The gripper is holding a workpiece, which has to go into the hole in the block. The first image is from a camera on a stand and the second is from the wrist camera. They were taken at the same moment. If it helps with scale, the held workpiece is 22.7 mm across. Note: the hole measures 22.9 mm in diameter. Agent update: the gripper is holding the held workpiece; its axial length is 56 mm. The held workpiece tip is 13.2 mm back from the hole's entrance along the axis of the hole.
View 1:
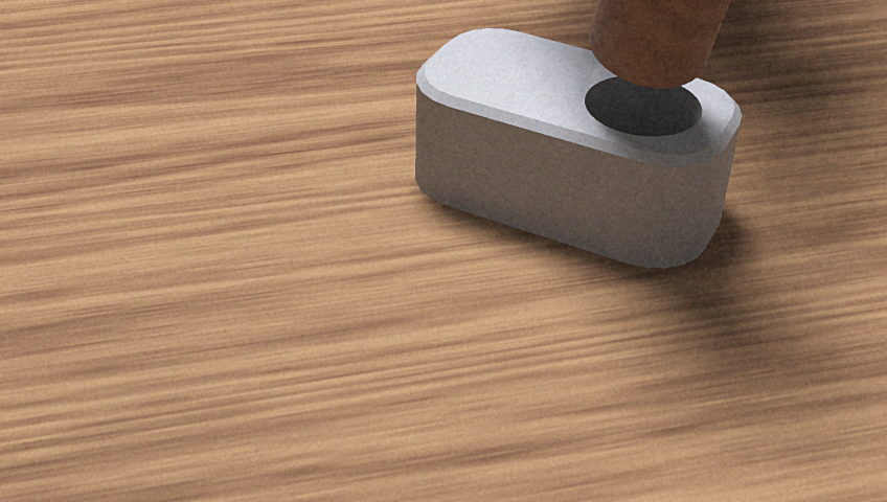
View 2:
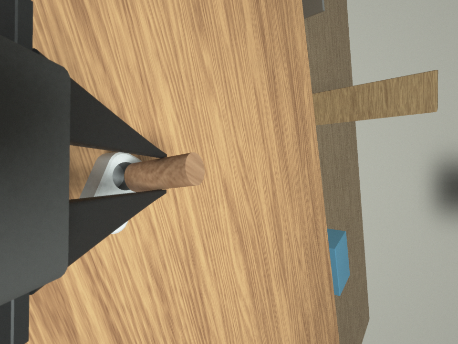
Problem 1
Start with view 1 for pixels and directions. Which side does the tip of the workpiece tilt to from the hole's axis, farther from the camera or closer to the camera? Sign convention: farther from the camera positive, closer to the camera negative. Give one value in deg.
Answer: 11.4
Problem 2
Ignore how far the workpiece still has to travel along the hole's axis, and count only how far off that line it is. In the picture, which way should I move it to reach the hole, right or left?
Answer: right
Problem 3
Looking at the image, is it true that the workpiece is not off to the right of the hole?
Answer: Yes
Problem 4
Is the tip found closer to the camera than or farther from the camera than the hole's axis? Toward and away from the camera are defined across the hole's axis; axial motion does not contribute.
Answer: closer
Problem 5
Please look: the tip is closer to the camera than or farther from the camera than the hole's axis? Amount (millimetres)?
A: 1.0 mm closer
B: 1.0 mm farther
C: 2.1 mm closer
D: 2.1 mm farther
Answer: A
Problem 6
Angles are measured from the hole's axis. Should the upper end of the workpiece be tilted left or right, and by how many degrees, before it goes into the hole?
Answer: Left, 8.4 degrees
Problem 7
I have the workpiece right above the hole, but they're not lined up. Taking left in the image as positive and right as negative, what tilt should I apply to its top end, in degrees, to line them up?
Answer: 8.4°
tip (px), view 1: (647, 46)
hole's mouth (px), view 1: (643, 104)
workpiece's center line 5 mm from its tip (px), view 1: (654, 25)
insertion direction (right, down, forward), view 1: [-0.02, 0.79, 0.62]
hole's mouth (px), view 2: (126, 176)
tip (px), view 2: (136, 177)
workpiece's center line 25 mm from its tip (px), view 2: (160, 173)
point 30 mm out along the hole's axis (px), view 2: (147, 176)
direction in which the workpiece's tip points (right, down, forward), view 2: [-0.88, 0.11, 0.47]
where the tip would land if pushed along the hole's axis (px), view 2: (127, 177)
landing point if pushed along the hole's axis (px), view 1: (639, 106)
